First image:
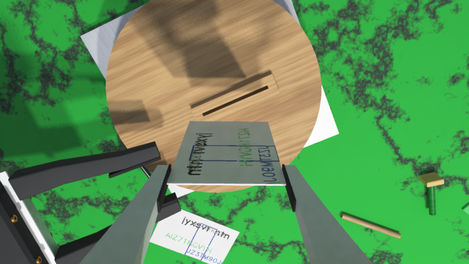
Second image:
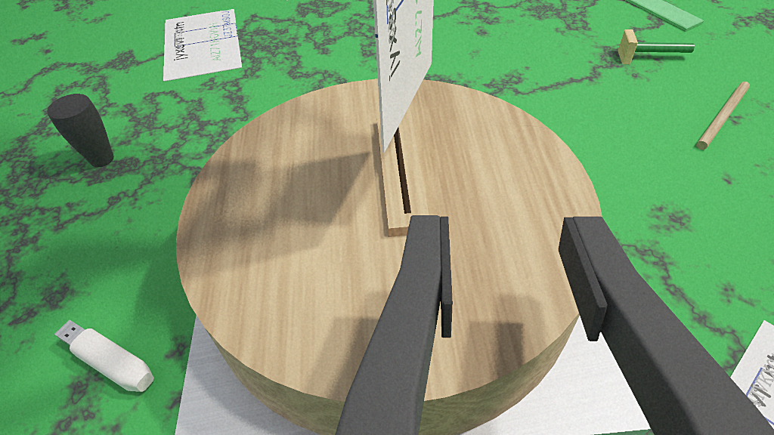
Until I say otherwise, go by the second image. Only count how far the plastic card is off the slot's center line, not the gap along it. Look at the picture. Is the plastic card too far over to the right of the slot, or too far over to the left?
right
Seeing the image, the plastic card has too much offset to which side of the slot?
The right
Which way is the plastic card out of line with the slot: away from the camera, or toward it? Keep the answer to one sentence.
It is out of line toward the camera.
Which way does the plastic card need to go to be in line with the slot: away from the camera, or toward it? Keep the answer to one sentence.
It needs to go away from the camera.
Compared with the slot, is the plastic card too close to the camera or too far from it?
Too close
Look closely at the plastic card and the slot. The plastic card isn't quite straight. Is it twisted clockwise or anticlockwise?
clockwise
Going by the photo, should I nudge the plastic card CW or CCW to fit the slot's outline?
Nudge it 24° CCW.
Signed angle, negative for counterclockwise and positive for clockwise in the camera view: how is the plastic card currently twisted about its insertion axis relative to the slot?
24°
